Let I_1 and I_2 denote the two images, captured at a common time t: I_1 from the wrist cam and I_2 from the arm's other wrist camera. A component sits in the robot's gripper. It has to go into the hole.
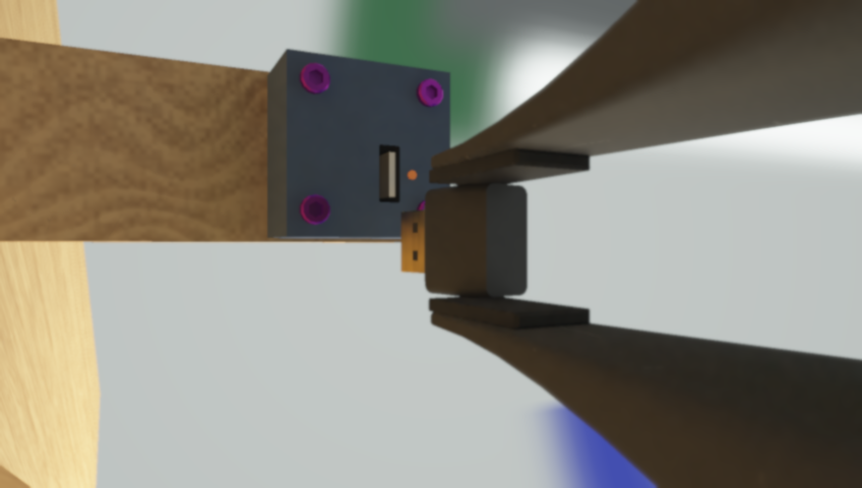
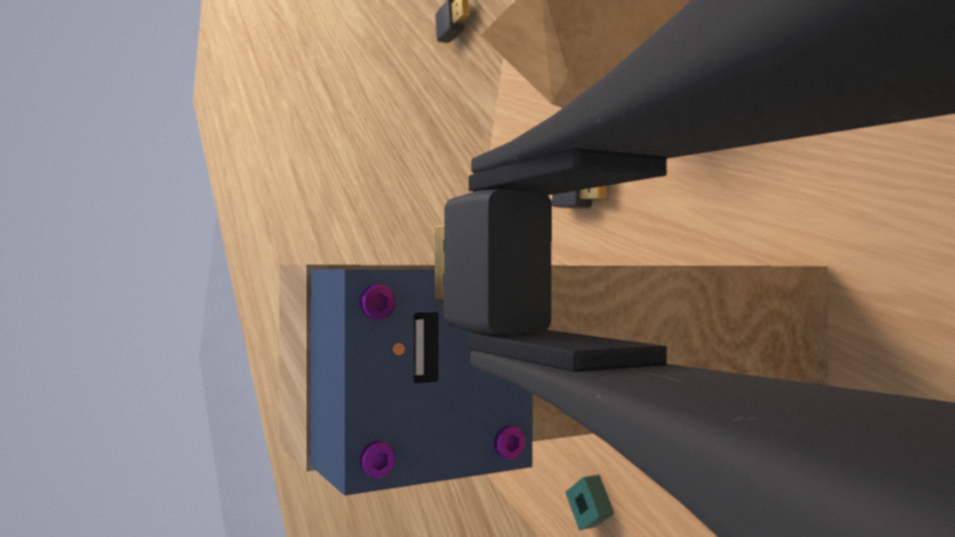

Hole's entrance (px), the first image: (389, 173)
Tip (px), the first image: (409, 242)
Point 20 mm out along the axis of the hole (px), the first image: (429, 161)
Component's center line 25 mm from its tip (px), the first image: (489, 240)
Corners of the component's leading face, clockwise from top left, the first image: (400, 211), (419, 212), (419, 271), (400, 272)
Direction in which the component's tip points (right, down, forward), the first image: [-0.56, 0.01, 0.83]
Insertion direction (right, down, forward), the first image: [-0.44, 0.00, 0.90]
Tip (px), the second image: (447, 262)
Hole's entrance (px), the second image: (426, 347)
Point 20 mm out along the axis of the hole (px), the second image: (480, 360)
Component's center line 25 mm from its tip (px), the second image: (506, 262)
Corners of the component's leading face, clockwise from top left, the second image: (434, 225), (460, 226), (460, 299), (434, 299)
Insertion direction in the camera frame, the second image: [-0.47, 0.00, 0.88]
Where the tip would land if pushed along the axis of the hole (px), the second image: (423, 263)
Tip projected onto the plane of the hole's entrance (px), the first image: (391, 242)
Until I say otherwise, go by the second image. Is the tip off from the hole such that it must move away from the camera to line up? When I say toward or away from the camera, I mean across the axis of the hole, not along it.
Yes
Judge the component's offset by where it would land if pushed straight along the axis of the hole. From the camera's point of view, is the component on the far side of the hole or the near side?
The near side
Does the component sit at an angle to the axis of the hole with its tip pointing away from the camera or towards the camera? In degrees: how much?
Away, 8°
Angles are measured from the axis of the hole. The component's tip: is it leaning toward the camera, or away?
away
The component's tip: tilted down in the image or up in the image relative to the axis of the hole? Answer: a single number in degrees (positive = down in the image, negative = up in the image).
-1
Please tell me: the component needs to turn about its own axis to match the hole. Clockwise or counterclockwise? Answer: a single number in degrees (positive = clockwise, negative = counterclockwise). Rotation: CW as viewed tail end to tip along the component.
0
